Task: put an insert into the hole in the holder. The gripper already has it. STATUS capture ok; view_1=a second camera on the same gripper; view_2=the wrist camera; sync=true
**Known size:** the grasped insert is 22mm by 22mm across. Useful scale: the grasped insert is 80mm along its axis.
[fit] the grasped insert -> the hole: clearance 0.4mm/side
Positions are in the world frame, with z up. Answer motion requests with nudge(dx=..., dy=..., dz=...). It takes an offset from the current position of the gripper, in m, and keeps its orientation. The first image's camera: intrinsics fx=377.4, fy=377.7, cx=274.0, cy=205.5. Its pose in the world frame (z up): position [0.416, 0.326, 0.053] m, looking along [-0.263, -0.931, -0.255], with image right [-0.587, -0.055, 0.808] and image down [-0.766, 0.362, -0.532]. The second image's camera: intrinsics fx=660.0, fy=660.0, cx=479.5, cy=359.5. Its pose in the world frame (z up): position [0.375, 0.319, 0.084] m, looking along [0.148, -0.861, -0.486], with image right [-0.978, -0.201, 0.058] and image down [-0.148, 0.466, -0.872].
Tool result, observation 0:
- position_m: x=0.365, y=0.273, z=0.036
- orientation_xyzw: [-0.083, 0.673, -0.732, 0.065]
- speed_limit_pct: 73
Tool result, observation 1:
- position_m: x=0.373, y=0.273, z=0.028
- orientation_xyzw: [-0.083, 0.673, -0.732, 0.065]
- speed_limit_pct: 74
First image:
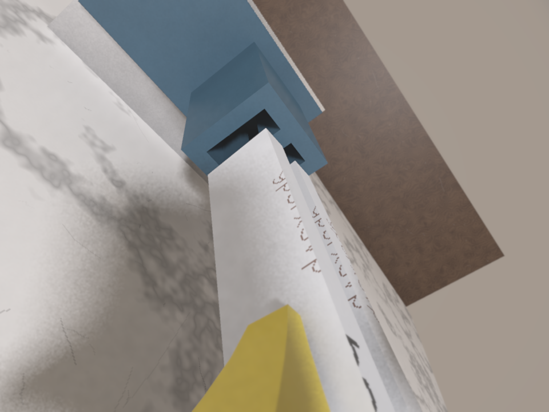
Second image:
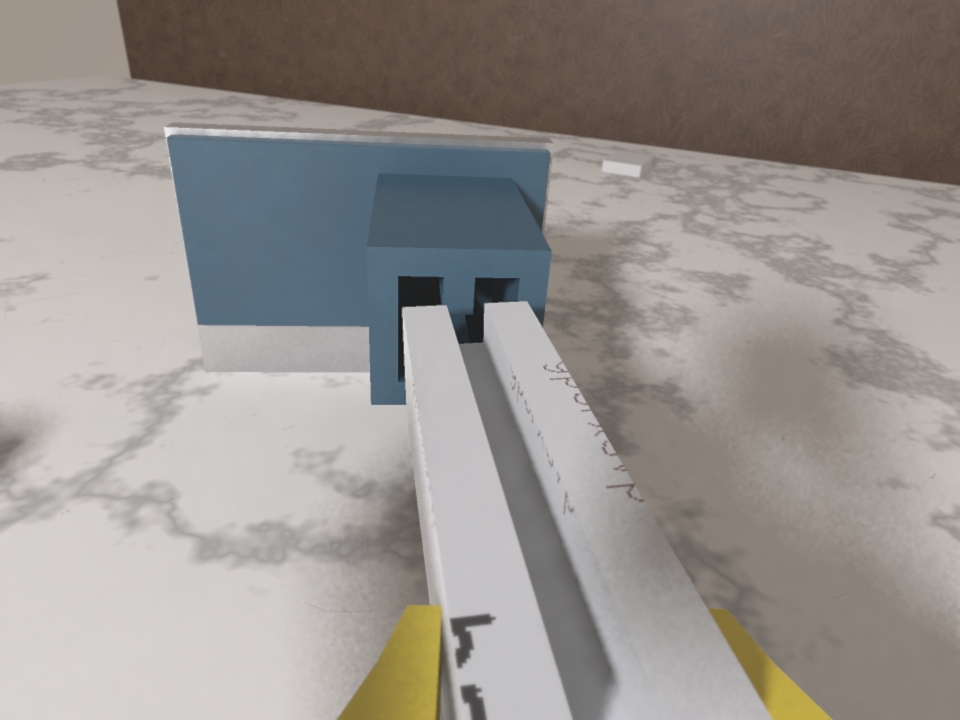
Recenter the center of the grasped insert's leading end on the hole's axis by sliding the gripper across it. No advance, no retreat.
nudge(dx=0.001, dy=0.000, dz=0.001)

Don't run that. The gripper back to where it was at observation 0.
nudge(dx=-0.008, dy=0.000, dz=0.008)
